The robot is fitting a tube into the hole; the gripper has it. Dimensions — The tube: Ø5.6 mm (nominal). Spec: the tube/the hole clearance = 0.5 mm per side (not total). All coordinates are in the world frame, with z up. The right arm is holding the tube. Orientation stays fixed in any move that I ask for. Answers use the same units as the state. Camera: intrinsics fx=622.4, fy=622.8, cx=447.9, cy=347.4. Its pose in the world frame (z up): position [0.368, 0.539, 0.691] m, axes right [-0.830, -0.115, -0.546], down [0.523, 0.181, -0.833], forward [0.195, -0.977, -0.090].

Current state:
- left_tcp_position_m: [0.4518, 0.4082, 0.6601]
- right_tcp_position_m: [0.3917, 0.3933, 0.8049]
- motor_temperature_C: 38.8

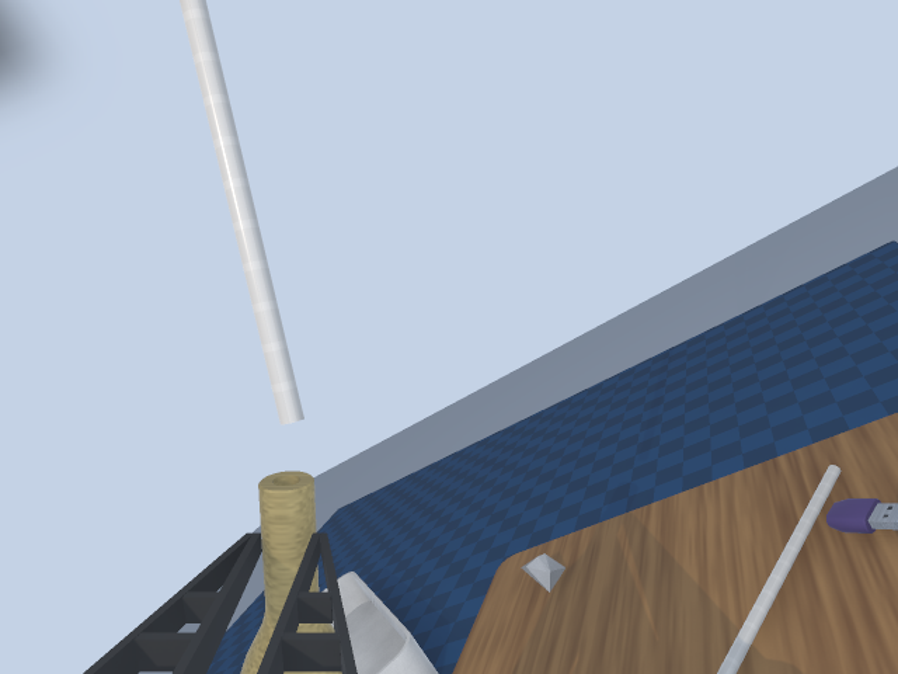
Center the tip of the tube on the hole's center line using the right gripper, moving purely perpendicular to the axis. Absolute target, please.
[0.3931, 0.3945, 0.8058]
